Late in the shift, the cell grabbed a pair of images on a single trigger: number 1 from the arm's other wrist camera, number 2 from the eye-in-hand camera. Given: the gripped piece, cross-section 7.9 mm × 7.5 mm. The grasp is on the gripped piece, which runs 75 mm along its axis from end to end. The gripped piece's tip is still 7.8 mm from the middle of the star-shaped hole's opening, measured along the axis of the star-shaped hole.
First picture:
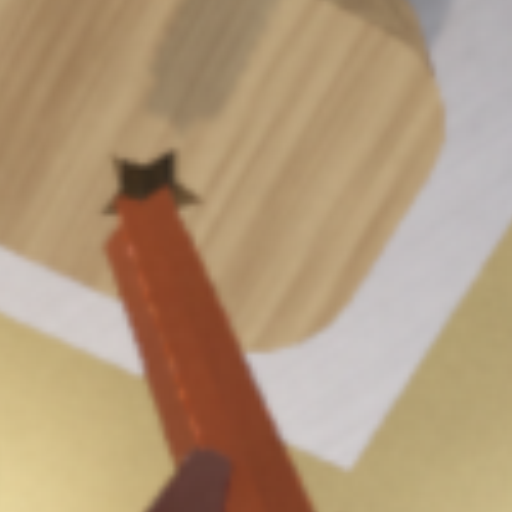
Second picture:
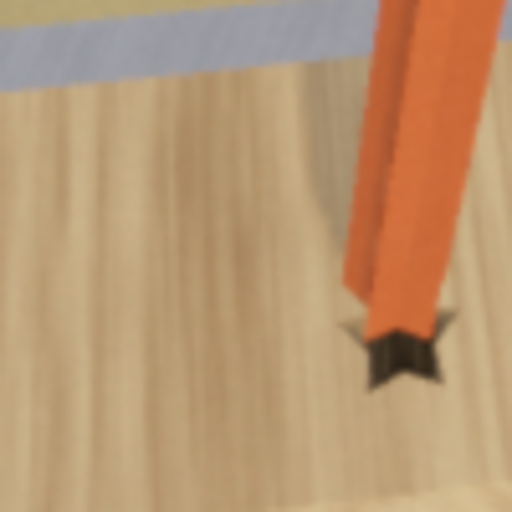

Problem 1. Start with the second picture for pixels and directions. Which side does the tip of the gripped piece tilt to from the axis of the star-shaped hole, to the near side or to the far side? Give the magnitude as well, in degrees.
8.8 degrees to the near side

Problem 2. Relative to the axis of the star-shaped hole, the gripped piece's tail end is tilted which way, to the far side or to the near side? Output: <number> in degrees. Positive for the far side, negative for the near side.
+8.8

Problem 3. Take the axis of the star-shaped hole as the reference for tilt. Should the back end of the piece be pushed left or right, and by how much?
Left, 7.2°

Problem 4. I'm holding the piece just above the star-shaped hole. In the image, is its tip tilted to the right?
No

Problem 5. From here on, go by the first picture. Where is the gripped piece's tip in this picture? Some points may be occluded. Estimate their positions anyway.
[144, 223]

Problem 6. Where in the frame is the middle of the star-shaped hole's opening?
[149, 192]

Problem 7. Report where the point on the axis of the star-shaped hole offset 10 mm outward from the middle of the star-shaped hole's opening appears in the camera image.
[144, 237]

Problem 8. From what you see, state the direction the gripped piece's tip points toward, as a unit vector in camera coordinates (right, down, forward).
[-0.27, -0.29, 0.92]

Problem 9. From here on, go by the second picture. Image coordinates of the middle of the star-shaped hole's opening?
[400, 336]

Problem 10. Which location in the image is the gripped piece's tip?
[393, 301]

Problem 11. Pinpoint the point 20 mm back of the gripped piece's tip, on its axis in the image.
[419, 156]

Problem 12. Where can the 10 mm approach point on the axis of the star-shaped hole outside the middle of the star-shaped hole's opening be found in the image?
[397, 294]

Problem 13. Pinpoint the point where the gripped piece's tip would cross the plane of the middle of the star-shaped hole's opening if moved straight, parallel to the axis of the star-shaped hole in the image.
[396, 334]

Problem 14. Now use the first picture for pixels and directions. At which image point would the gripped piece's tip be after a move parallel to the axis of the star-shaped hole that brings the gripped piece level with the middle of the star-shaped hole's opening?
[148, 188]
